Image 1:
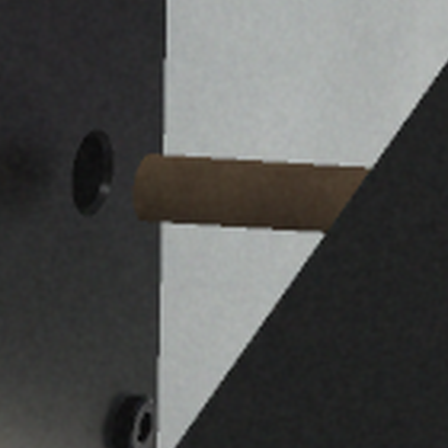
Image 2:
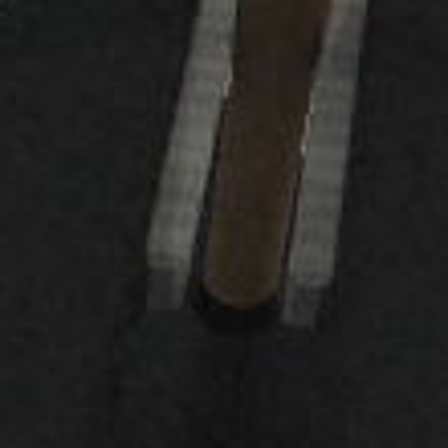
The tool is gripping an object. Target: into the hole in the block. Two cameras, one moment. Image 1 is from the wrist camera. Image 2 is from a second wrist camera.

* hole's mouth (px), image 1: (93, 172)
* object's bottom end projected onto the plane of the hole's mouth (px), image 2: (236, 309)
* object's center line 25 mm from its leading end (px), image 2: (279, 33)
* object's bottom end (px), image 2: (241, 274)
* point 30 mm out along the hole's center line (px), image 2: (279, 12)
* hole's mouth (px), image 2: (235, 296)
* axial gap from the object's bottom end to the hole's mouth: 4.3 mm

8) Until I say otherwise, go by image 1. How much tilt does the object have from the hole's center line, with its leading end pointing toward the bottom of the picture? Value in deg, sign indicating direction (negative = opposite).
0
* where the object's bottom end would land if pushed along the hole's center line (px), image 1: (88, 183)
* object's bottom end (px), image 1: (148, 187)
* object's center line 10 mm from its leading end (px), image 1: (286, 196)
